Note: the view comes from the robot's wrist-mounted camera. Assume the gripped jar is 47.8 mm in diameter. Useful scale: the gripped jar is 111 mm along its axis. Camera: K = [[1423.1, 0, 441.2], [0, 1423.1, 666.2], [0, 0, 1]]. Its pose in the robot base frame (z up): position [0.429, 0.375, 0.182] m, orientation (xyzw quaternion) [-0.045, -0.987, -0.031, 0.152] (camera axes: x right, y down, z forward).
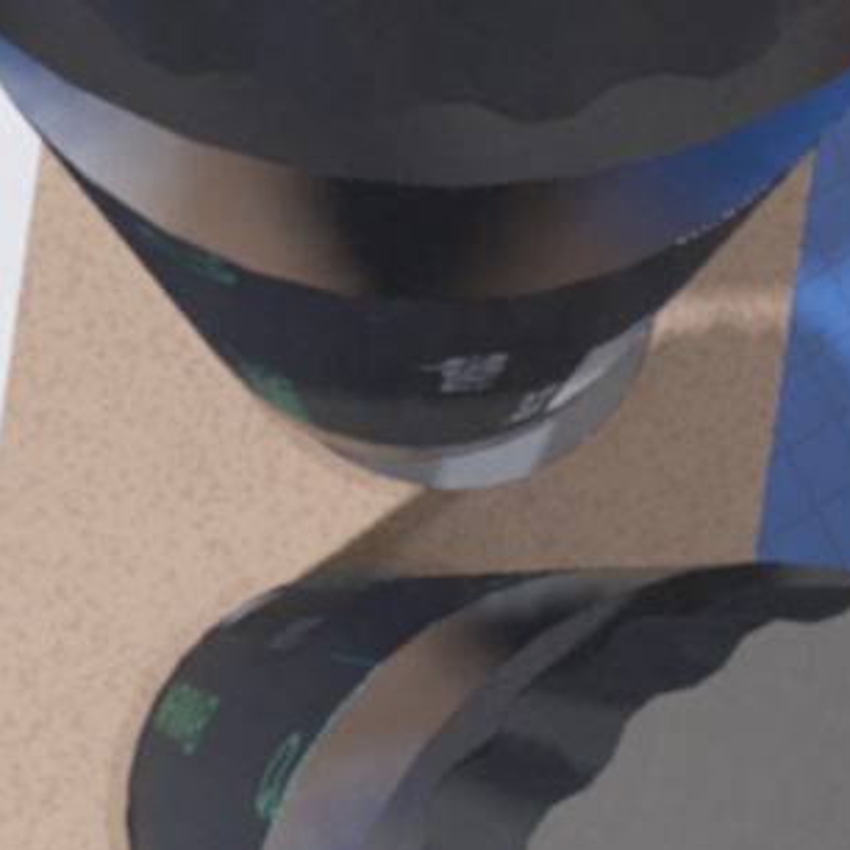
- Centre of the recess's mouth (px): (451, 248)
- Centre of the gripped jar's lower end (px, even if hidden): (416, 219)
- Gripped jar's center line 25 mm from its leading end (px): (419, 139)
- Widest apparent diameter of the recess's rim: 492 px
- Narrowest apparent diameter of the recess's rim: 444 px
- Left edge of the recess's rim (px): (212, 229)
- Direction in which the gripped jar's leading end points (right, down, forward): [-0.03, -0.05, 1.00]
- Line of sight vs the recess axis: 22°
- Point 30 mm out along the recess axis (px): (560, 165)
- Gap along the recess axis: 7.1 mm
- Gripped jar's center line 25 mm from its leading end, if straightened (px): (503, 142)
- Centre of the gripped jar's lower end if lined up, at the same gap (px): (472, 231)
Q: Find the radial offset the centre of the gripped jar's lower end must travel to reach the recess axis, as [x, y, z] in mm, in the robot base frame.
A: [-5.8, 1.2, 0.0]
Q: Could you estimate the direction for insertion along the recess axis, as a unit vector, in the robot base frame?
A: [0.00, 0.00, -1.00]
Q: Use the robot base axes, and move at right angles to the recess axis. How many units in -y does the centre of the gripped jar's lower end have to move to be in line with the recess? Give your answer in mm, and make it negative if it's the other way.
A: -1.2
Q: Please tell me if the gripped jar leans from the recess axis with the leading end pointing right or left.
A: Right
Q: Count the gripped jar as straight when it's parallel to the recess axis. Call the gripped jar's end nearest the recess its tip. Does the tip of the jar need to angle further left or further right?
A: Further left
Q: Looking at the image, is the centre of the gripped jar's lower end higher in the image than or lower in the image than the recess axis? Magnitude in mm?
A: 0.7 mm higher
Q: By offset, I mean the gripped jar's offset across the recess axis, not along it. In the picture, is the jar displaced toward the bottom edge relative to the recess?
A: No
